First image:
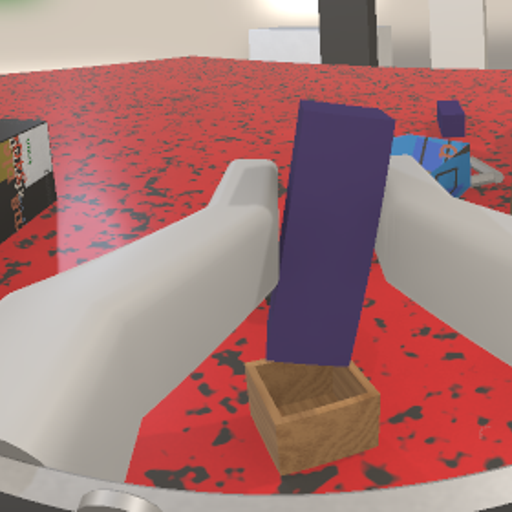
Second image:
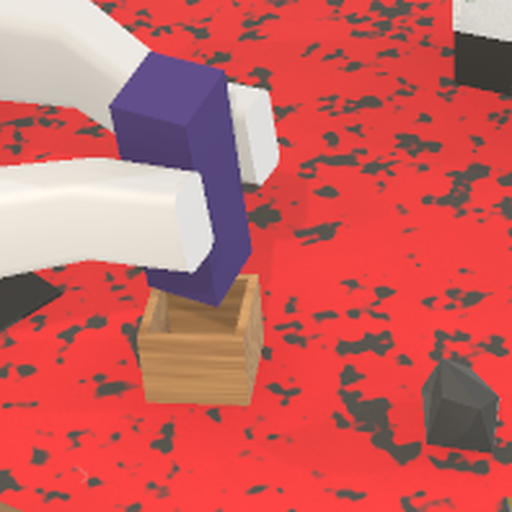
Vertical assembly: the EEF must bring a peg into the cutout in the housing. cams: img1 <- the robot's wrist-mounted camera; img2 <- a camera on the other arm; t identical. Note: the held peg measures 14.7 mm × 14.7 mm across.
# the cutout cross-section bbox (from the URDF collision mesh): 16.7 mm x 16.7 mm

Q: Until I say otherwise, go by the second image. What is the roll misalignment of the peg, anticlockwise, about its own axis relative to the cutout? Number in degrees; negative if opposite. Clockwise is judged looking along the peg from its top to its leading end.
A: -18
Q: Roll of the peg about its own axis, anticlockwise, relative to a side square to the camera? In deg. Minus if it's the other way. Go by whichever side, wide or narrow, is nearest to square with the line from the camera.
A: -35
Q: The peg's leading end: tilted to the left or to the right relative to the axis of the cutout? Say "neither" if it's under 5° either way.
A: neither
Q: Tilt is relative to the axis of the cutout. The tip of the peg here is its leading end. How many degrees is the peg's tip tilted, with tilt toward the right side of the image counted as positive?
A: 2°
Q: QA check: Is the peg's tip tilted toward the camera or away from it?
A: The tip is tilted 11° away from the camera.
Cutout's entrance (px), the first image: (309, 380)
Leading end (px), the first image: (305, 343)
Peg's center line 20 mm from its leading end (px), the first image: (321, 253)
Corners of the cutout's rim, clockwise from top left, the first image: (254, 366), (331, 347), (368, 392), (281, 416)
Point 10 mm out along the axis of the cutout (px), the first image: (307, 342)
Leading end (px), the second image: (200, 269)
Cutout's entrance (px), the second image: (198, 305)
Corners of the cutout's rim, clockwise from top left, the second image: (164, 277), (248, 279), (235, 334), (147, 332)
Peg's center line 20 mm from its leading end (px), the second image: (187, 196)
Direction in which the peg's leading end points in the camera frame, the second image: [0.06, 0.71, 0.70]
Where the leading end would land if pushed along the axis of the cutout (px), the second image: (205, 306)
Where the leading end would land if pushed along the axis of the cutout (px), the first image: (307, 376)
